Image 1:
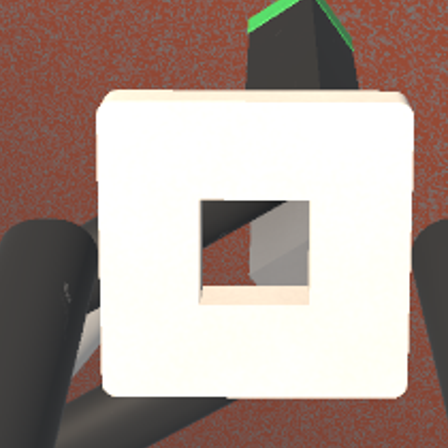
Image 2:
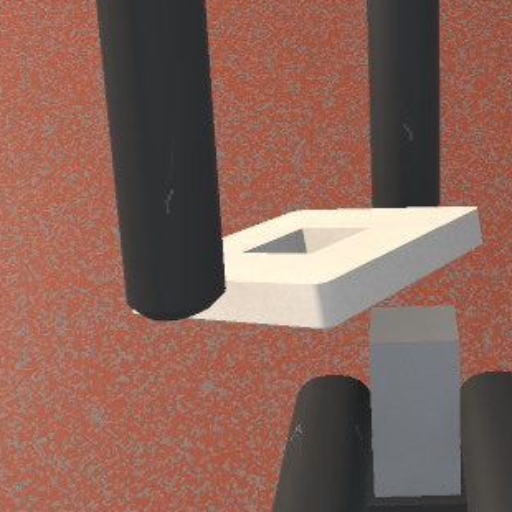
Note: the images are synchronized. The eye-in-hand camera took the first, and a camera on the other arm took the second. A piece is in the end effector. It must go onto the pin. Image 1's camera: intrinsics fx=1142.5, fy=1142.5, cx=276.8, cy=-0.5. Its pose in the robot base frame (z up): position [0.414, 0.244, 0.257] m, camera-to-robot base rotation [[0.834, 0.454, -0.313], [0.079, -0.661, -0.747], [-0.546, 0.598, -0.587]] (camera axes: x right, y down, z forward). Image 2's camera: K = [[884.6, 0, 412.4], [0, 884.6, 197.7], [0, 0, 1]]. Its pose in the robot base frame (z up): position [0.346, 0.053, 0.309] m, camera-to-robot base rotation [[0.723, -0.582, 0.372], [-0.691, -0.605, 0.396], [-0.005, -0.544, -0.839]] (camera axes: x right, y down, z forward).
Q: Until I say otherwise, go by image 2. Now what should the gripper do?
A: Tilt the piece's tail end 7° right and 6° toward the camera, pivoting on its leading end. Roll it 35° counterclockwise, as seen from its tail end. Shift the piece 15.2 mm right and 1.3 mm toward the camera. Then guide it straight on.
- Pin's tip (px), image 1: [315, 285]
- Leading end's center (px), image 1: [255, 235]
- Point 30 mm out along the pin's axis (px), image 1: [323, 429]
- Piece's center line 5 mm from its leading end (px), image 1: [255, 249]
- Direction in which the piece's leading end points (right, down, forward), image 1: [0.00, -0.17, 0.99]
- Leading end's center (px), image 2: [313, 277]
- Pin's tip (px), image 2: [413, 323]
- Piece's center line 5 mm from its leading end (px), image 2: [307, 246]
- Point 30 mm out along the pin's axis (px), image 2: [408, 134]
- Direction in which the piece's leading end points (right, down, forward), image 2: [0.16, 0.97, 0.18]
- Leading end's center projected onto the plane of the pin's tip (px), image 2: [316, 324]
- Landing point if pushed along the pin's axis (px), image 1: [256, 206]
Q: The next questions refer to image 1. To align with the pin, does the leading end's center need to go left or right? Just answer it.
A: Right
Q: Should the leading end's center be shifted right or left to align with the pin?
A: Right
